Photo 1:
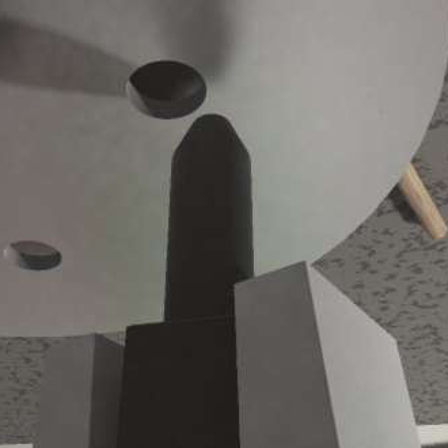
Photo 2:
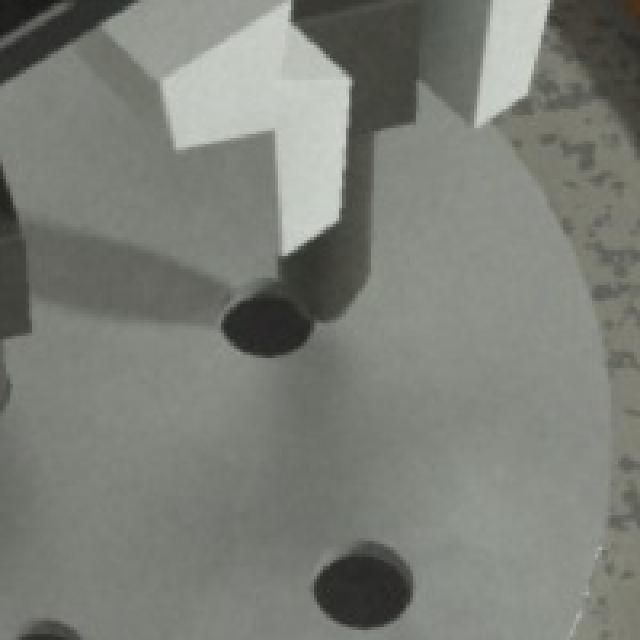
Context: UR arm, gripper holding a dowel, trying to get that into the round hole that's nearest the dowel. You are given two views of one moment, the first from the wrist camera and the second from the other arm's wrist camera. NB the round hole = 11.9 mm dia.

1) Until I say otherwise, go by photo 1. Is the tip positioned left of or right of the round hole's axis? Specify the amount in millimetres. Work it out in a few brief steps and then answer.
Tip at [211, 129], round hole at [166, 91]
Gap along the axis ≈ 5.6 mm
Pushed straight in, it lands at [210, 100]
Its miss has a component of 44.3 px right
Scale that way ≈ 6.69 px/mm
Offset = 44.3 / 6.69 = 6.6 mm
Answer: 6.6 mm right
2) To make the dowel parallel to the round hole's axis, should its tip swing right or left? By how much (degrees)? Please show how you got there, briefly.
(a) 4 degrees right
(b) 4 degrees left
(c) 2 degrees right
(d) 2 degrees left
Tip at [211, 129]
30 mm back along its center line: [209, 300]
If it were straight, that would be at [215, 311]
The difference has a component of 6.7 px left
At about 7.87 px/mm, that's 6.7 / 7.87 = 0.9 mm
Its back end leans asin(0.9 / 30) = 2° that way, so its tip points right
Answer: d
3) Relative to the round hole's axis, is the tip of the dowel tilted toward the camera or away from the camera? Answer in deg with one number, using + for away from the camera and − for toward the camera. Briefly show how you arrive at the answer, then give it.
If it were straight, the dowel would be seen about 49° from end-on
It's seen about 44° from end-on
Its back end leans 49 - 44 = 5° toward the camera, so its tip points away from the camera
Answer: 5
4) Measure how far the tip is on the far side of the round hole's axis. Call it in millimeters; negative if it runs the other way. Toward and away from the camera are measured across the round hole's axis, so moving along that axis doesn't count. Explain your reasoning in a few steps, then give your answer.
Photo 1: tip at [211, 129], round hole at [166, 91]
Photo 2: tip at [323, 303], round hole at [267, 318]
Let g be the gap along the axis, d the offset away from photo 1's camera, and s the offset to the right in photo 1
s ≈ 6.6 mm
In photo 1 it looks 5.2 mm out along the axis: 0.72 g + 0.69 d - 0.03 s = 5.2
In photo 2 it looks 2.1 mm out along the axis: 0.56 g - 0.82 d + 0.09 s = 2.1
Solving: g = 5.6 mm, d = 2.0 mm
Answer: 2.0
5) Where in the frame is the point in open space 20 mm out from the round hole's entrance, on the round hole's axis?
[165, 203]
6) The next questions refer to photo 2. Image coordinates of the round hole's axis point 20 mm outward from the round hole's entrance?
[271, 223]
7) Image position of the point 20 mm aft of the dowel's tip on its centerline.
[324, 193]
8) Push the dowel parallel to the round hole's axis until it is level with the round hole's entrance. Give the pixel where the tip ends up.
[321, 328]
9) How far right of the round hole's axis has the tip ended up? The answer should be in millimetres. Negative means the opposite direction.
6.8
